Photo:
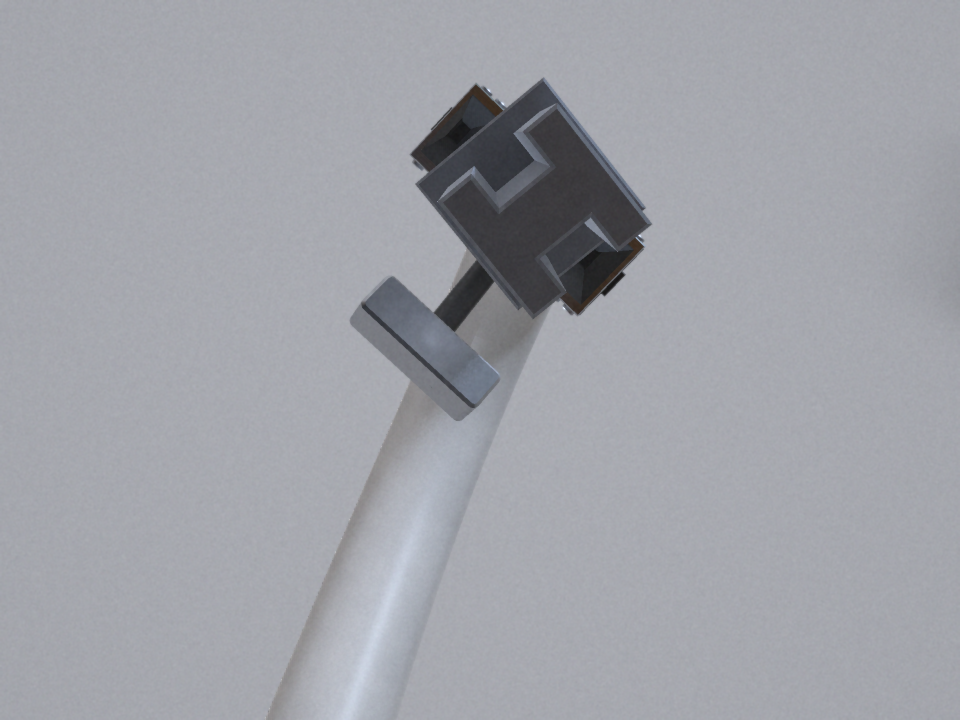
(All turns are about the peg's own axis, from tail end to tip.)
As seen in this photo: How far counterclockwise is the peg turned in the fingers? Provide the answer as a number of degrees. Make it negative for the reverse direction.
-7.5
